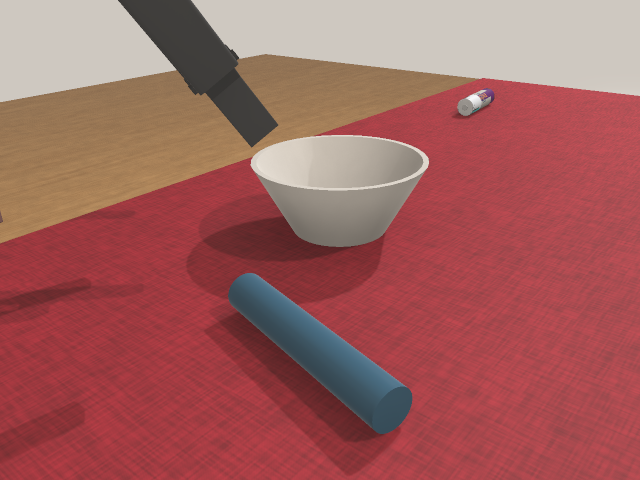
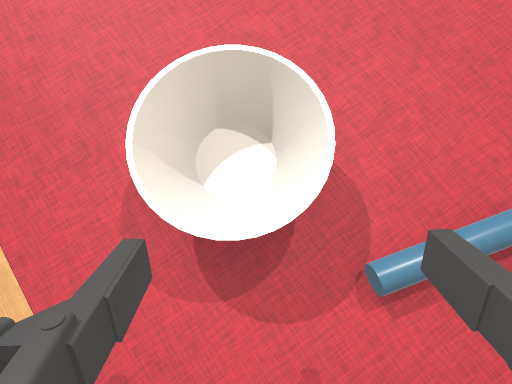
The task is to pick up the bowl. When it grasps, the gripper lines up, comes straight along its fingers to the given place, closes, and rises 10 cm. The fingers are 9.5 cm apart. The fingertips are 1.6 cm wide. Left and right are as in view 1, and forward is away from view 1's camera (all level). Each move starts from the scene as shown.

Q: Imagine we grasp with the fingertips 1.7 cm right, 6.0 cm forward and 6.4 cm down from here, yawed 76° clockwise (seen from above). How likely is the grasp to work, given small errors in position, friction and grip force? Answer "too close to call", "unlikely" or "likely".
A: unlikely

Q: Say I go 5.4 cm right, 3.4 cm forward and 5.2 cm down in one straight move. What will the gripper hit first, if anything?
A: The bowl

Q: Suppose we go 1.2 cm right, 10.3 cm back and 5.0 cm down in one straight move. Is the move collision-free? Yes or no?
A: Yes

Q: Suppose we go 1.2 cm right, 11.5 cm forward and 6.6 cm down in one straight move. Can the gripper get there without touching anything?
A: No
